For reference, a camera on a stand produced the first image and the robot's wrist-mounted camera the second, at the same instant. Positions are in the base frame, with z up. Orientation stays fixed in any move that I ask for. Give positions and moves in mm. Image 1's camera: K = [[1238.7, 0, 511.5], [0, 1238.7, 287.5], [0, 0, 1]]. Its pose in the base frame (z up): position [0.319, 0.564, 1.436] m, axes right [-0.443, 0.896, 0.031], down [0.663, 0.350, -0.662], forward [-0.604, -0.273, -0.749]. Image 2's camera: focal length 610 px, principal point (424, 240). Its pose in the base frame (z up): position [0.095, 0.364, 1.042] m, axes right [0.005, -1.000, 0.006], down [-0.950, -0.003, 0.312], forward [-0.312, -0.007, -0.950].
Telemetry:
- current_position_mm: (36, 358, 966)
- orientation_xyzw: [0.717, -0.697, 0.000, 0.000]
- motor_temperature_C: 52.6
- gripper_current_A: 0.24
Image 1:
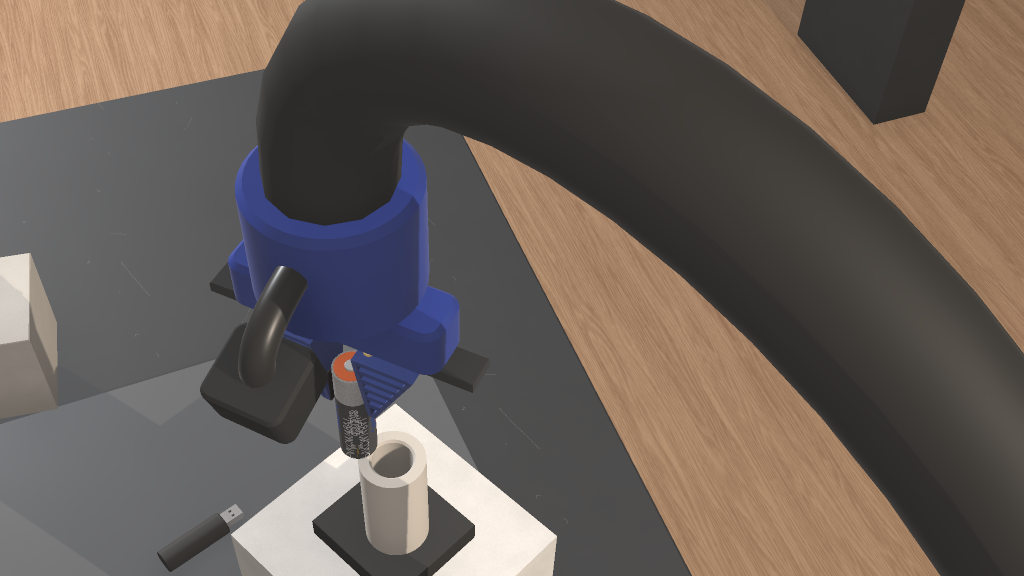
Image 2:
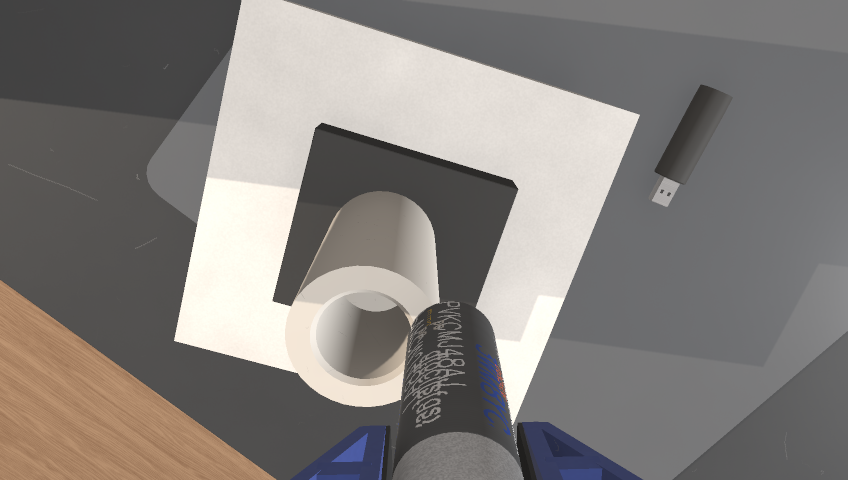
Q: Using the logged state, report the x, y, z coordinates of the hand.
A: (36, 358, 966)

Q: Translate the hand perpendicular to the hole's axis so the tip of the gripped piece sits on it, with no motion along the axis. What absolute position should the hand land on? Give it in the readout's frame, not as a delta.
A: (36, 377, 966)

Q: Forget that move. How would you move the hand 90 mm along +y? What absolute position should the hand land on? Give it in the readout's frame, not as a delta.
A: (36, 448, 966)
